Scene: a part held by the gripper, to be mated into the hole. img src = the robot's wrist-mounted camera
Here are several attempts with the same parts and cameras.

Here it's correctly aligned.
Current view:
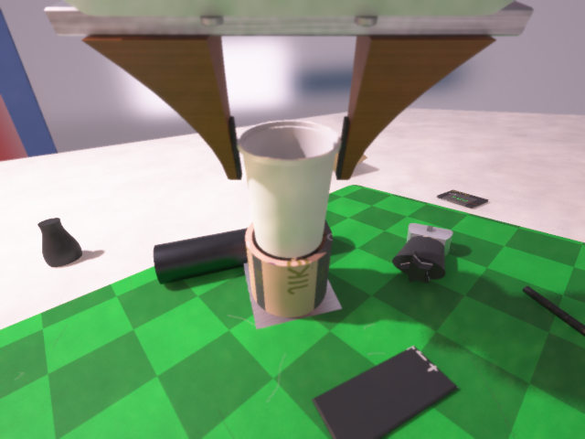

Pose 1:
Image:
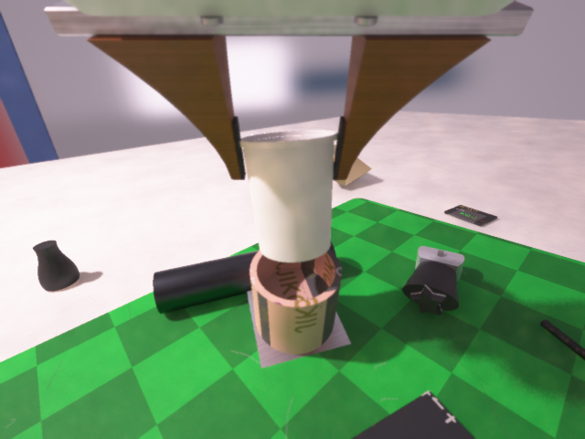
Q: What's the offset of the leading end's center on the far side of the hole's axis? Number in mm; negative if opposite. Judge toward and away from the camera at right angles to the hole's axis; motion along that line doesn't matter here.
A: 5.8
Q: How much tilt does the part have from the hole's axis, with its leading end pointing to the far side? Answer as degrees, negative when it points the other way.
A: -15
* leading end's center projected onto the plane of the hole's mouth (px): (294, 258)
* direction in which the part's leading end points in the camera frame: [0.07, 0.93, 0.36]
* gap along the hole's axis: 8.7 mm
